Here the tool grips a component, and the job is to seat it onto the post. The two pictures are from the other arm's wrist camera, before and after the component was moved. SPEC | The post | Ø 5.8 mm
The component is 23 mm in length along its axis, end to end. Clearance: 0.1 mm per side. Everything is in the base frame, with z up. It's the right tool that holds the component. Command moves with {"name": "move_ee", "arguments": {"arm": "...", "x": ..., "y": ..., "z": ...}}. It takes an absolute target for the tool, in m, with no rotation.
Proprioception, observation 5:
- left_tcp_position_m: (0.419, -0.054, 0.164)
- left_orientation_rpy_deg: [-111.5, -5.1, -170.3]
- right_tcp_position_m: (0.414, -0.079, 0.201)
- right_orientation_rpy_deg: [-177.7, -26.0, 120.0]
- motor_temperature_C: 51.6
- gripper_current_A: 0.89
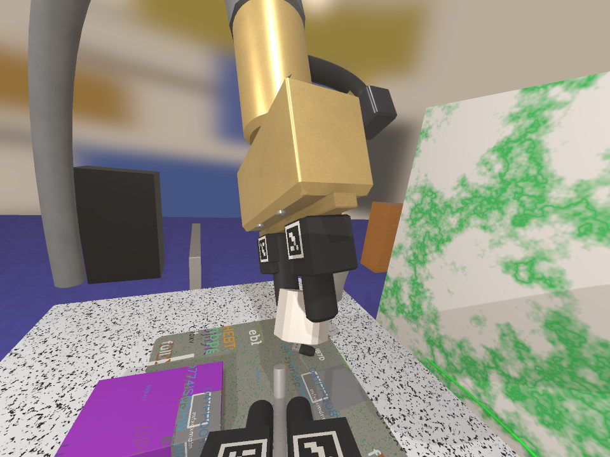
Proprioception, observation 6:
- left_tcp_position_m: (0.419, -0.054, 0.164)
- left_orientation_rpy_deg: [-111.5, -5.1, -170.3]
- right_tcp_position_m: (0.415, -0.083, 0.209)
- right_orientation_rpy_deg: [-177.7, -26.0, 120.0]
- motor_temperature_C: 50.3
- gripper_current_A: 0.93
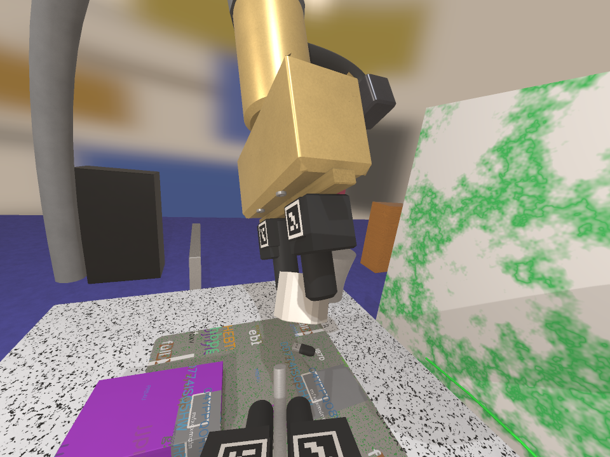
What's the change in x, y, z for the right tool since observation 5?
(0.001, -0.004, 0.008)
